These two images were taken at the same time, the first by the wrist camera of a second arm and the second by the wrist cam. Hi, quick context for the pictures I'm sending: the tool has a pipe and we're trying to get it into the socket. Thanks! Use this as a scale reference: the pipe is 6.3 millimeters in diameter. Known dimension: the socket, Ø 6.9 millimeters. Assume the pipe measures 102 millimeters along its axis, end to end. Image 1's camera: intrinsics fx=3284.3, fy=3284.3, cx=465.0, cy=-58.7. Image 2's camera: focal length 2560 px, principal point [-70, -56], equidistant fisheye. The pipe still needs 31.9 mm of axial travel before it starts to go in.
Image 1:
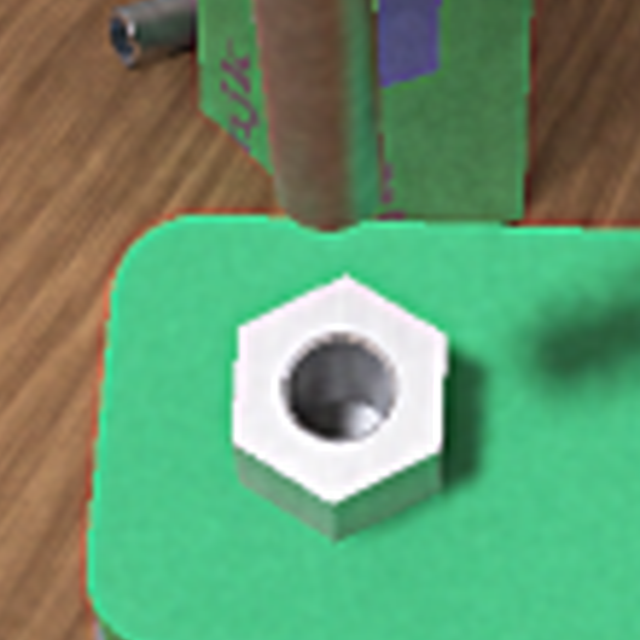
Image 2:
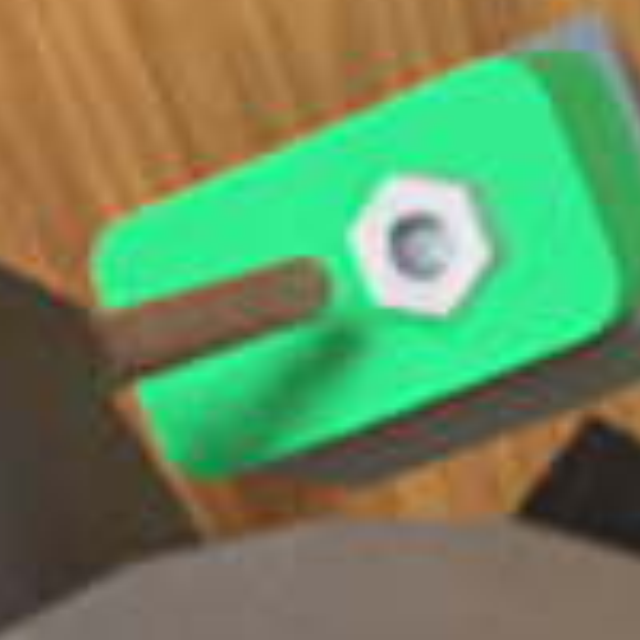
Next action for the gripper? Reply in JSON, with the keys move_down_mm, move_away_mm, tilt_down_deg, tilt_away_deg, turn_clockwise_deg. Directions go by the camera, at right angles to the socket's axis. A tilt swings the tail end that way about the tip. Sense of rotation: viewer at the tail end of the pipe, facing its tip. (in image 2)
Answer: {"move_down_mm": -0.5, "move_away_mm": -0.4, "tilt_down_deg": 0, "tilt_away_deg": 0, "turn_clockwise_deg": 0}
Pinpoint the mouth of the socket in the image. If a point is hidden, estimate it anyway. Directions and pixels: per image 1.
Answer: [339, 387]
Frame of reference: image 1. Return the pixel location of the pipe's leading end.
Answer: [329, 181]
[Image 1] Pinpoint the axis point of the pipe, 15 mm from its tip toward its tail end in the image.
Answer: [319, 65]
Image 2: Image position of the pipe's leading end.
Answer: [302, 289]
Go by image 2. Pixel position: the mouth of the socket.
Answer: [418, 246]
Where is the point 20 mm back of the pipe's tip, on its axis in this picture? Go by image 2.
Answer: [215, 317]
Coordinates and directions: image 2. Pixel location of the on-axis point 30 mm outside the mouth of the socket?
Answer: [312, 280]
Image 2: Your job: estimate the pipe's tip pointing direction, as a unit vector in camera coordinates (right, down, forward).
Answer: [0.50, 0.00, 0.87]
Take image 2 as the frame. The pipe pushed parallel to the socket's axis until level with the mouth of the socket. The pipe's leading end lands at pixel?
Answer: [416, 251]
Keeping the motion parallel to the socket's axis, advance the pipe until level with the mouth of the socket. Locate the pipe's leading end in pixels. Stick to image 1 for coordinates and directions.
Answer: [346, 380]
